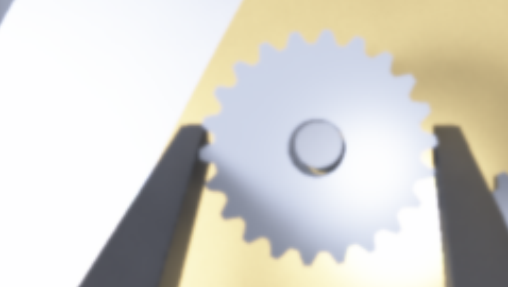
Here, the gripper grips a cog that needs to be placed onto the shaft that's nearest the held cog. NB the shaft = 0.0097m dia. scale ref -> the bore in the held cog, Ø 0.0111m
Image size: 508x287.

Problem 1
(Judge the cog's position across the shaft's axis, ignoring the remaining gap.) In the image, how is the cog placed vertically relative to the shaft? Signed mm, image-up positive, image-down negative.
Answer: -1.4 mm

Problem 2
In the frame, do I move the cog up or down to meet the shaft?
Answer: up

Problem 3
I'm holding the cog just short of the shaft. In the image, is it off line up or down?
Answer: down

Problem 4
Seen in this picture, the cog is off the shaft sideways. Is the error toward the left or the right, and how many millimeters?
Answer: Toward the right, 0.7 mm
